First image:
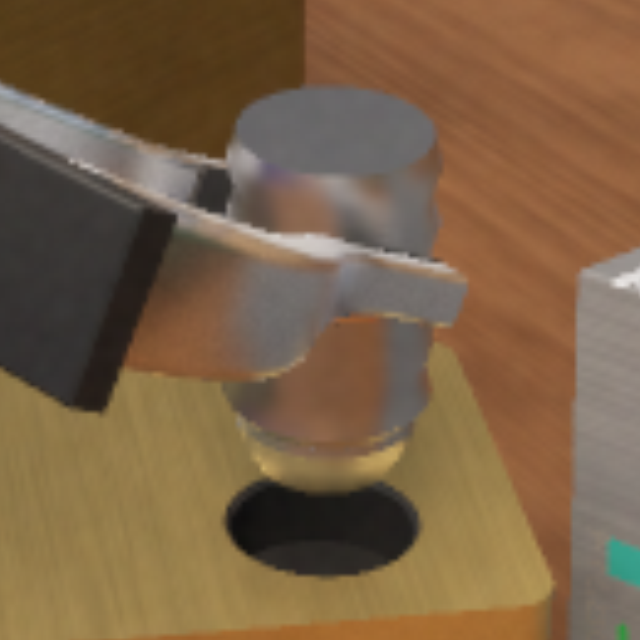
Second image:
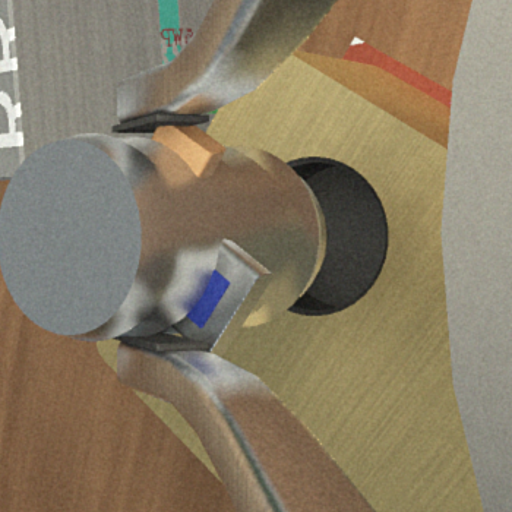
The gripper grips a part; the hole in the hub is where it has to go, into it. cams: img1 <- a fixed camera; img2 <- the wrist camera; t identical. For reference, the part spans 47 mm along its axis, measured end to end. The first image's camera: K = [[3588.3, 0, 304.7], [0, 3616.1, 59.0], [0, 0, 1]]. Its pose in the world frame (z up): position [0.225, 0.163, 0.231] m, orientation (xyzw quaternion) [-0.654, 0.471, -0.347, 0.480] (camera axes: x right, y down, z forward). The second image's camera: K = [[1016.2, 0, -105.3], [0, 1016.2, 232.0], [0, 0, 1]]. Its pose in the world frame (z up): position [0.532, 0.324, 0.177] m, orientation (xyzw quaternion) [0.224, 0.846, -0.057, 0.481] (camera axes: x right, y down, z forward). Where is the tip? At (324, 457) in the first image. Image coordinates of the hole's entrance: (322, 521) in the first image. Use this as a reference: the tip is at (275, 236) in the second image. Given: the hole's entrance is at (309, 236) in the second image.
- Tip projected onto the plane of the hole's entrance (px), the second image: (309, 236)
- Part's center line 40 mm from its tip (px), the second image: (100, 237)
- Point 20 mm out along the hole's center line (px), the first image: (326, 387)
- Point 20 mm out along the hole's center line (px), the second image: (235, 236)
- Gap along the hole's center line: 10 mm
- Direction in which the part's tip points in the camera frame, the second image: [0.80, 0.00, 0.60]
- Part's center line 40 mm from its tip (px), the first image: (334, 179)
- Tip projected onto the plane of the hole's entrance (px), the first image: (322, 521)
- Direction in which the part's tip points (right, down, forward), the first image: [-0.03, 0.90, 0.43]
